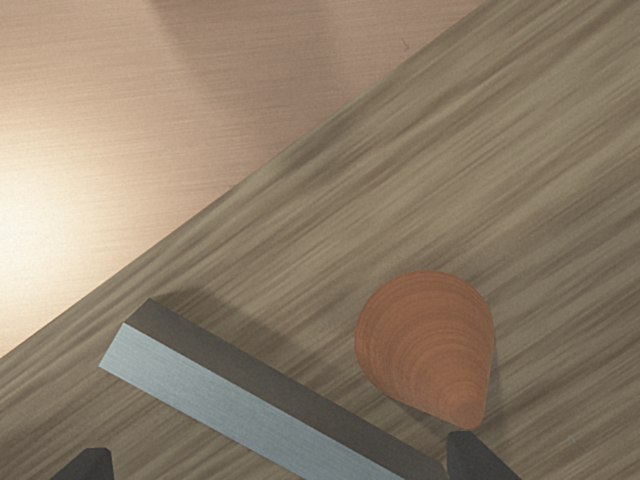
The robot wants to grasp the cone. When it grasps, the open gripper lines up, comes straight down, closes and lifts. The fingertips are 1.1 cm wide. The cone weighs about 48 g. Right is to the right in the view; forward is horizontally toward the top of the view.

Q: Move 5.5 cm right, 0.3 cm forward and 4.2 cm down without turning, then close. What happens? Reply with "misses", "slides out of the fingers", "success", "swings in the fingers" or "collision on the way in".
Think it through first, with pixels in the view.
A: Open fingertips: [338, 378] and [588, 367]
Their height above the table: 3.8 cm
Way in: clear.
The fingers overlap it by 2.2 cm from their tips.
Width at the pads: 2.3 cm
Once gripped, the pads press on it about 20° from head-on.
Weight: about 48 g
Center of mass: [434, 356], 0.3 cm horizontally from the middle of where it's gripped
The pads can hold that.
Answer: success

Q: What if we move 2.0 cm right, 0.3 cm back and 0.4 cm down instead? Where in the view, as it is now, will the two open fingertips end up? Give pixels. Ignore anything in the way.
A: [201, 467] and [522, 452]
